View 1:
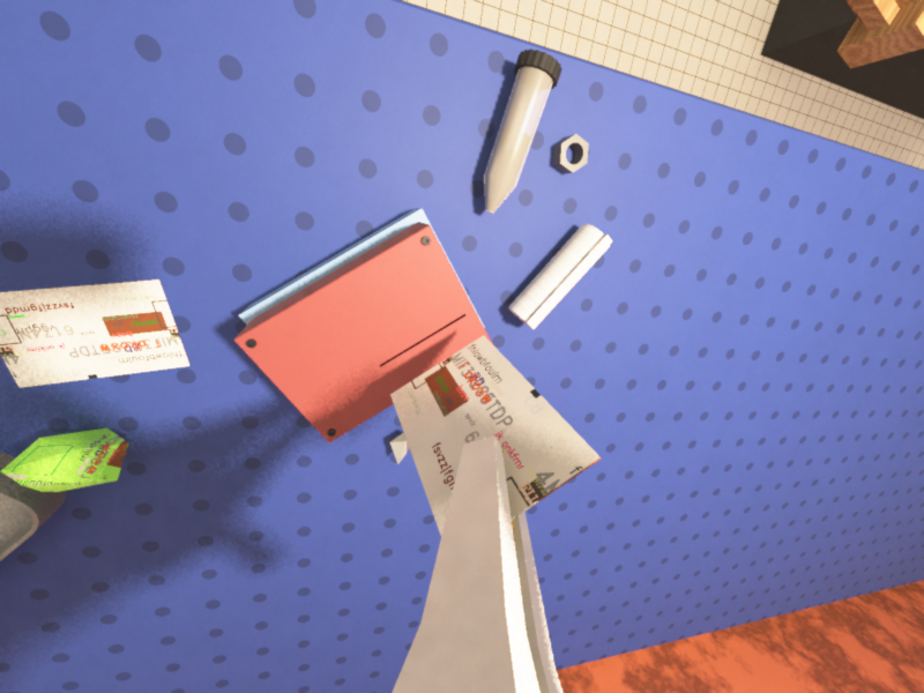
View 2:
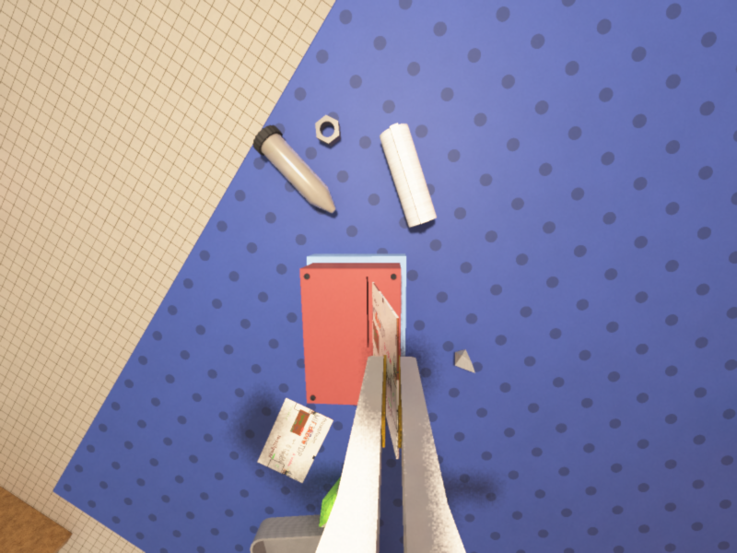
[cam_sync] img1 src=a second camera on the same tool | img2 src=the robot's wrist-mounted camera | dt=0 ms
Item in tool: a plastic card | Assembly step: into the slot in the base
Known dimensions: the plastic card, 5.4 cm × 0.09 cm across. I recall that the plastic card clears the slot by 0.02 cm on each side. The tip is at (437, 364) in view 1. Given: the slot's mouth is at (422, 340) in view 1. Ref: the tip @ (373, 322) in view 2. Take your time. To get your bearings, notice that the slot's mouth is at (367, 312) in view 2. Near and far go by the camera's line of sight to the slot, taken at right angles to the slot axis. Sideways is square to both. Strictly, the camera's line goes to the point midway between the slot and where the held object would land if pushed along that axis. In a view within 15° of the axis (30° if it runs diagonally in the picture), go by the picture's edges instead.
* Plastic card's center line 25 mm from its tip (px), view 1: (455, 393)
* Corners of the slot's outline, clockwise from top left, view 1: (380, 364), (463, 314), (464, 316), (381, 366)
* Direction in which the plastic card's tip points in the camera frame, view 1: [-0.36, -0.46, 0.81]
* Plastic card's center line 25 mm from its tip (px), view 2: (377, 335)
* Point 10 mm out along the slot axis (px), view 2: (366, 317)
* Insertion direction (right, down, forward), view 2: [0.08, -0.17, 0.98]
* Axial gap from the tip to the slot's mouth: 0.0238 m
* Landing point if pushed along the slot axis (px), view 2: (375, 311)
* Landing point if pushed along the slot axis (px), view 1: (429, 347)
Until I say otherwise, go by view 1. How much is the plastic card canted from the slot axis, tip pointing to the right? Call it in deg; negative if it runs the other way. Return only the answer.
-3
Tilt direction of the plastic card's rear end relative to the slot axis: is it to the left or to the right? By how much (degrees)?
3 degrees right
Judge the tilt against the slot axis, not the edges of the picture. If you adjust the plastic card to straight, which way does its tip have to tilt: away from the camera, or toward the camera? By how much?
Away from the camera, 9 degrees
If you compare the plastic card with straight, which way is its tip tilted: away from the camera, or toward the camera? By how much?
Toward the camera, 9 degrees
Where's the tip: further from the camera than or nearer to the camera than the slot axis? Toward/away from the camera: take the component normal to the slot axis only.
Further
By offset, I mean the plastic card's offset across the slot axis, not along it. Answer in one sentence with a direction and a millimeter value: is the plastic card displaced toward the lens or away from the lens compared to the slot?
It is displaced 5.5 mm away from the lens.
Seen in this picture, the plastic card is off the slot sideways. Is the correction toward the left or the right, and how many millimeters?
Toward the left, 1.5 mm
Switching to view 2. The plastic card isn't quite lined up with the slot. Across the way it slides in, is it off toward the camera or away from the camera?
toward
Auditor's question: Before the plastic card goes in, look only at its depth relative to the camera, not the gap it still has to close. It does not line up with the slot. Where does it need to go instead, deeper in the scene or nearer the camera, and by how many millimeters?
Deeper in the scene, 2.2 mm
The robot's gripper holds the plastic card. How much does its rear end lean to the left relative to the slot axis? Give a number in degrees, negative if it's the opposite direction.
-9
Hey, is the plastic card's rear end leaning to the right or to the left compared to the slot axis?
Right
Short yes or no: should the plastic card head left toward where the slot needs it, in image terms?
Yes
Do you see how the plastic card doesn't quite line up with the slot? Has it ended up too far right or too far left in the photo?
It's ended up too far right.
